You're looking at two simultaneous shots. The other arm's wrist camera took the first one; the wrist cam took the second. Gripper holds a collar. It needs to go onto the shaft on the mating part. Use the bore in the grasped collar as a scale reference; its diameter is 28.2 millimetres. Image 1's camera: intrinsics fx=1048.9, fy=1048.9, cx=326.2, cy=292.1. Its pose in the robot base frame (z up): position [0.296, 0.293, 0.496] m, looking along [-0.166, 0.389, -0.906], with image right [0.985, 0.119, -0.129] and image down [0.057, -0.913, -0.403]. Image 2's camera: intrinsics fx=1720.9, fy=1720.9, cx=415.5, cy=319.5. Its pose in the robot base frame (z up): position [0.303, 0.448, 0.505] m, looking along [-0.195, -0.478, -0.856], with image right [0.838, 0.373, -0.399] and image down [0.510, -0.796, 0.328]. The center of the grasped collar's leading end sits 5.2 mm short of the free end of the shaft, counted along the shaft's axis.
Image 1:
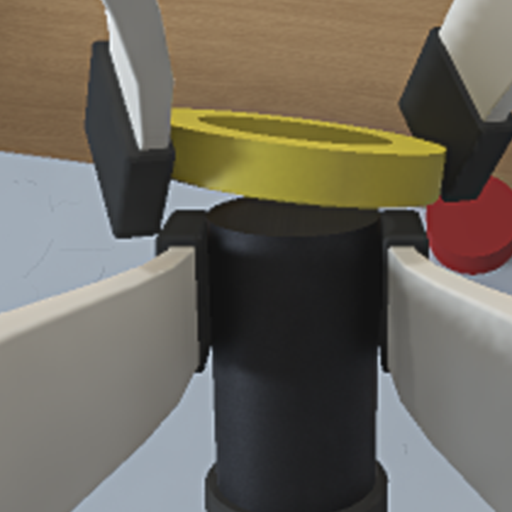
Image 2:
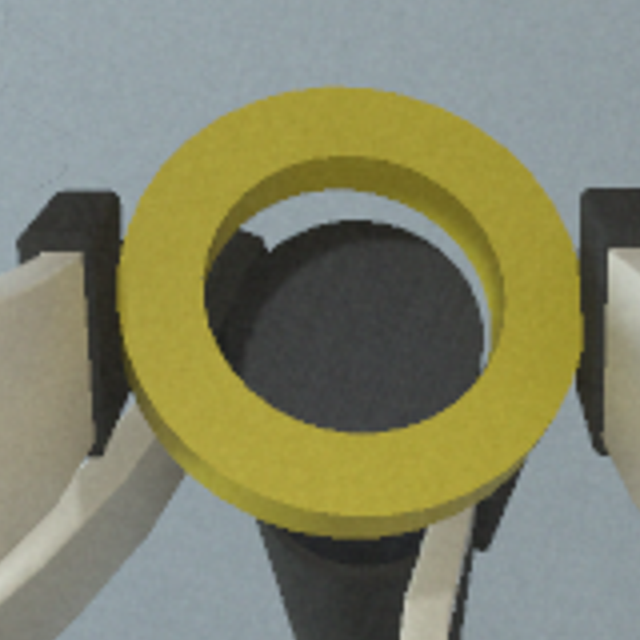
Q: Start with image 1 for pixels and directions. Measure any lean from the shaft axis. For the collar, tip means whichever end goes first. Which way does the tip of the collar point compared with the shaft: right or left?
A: Left
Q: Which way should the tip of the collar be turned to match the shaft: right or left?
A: Right
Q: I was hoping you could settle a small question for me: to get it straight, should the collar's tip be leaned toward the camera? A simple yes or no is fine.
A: No
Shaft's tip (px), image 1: (293, 212)
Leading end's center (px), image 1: (290, 179)
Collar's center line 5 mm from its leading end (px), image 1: (294, 144)
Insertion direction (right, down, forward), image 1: [0.00, 0.94, 0.33]
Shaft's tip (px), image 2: (354, 337)
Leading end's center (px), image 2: (347, 320)
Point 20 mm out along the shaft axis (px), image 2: (348, 257)
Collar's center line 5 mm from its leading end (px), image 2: (353, 299)
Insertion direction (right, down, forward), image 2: [0.00, 0.36, 0.93]
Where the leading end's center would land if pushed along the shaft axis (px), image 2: (348, 339)
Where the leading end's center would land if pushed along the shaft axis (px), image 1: (290, 213)
